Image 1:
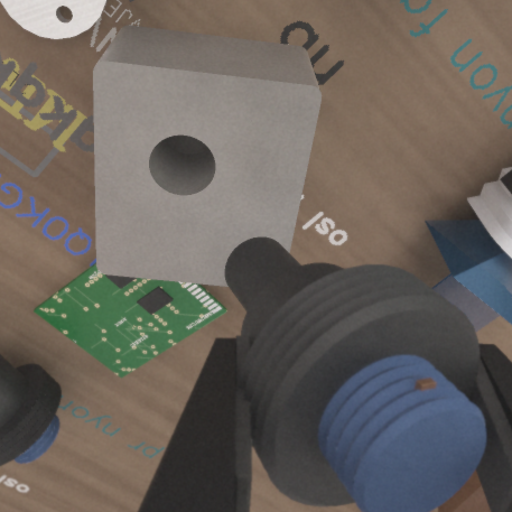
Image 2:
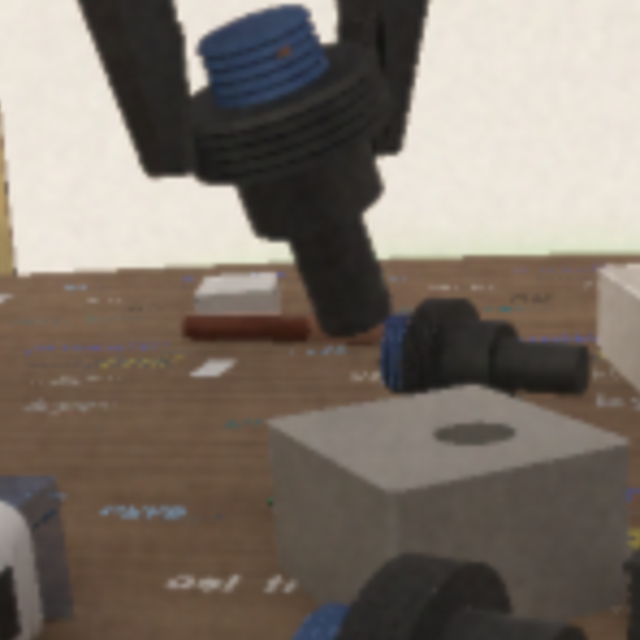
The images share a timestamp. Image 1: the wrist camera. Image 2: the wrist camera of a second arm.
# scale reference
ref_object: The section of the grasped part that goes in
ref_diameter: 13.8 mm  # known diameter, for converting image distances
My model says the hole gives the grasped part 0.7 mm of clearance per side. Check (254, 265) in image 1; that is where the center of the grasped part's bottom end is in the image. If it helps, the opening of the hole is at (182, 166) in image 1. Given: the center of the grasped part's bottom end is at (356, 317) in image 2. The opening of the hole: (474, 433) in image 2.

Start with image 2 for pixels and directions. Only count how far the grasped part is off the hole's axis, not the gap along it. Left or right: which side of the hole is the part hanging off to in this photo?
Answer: left

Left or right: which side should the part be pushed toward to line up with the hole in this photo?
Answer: right

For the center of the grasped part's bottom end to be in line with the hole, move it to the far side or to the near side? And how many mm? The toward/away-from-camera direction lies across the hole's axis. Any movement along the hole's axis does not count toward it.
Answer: Near side, 0.6 mm

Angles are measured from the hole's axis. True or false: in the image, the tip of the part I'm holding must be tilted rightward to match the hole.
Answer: False

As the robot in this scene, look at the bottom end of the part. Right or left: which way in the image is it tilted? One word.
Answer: right

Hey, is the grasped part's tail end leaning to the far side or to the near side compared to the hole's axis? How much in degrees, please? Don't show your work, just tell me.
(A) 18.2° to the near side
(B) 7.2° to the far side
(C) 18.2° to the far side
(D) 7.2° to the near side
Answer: A
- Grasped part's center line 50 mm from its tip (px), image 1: (398, 434)
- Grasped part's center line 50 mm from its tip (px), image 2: (263, 58)
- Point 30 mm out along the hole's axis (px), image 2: (468, 268)
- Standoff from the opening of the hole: 22.1 mm
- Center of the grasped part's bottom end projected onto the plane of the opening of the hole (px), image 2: (363, 437)
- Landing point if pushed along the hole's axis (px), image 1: (253, 211)

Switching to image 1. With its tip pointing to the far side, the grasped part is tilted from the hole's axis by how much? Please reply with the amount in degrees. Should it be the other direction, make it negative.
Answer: 9.1

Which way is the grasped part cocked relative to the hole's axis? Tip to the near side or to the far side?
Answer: Far side
